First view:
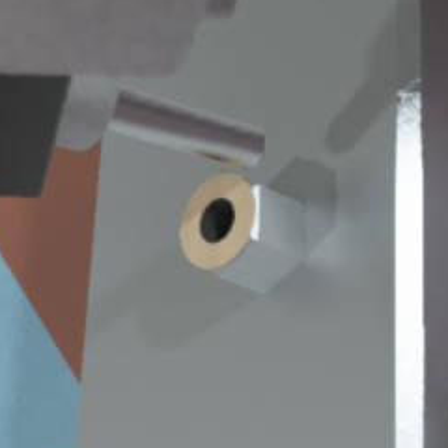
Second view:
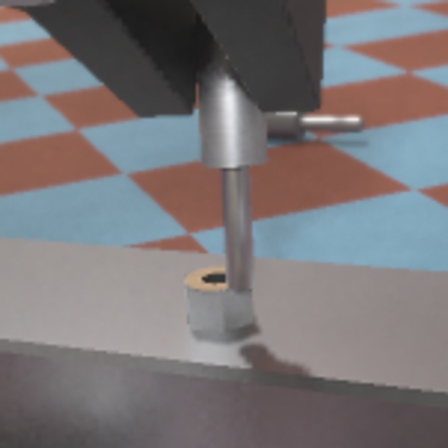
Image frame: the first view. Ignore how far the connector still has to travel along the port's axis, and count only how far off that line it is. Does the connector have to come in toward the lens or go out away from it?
out

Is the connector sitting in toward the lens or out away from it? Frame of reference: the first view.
in

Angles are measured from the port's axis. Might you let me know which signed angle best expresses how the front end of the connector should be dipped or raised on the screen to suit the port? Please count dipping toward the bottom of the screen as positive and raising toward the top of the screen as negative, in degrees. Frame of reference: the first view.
+6.2°

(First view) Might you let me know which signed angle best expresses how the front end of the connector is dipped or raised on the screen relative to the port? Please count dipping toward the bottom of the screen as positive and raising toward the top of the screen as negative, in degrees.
-6.2°

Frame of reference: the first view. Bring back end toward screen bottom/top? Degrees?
Toward screen top, 6.2°

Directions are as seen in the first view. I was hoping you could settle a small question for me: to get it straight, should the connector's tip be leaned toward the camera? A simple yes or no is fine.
No

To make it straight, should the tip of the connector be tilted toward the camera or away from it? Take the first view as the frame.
The tip should be tilted 6.4° away from the camera.

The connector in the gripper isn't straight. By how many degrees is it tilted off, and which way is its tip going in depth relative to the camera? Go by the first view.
6.4°, tip toward the camera

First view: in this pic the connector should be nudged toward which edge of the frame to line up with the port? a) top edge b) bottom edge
b

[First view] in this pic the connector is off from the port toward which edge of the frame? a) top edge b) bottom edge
a

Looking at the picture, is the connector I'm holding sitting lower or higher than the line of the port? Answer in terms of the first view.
higher
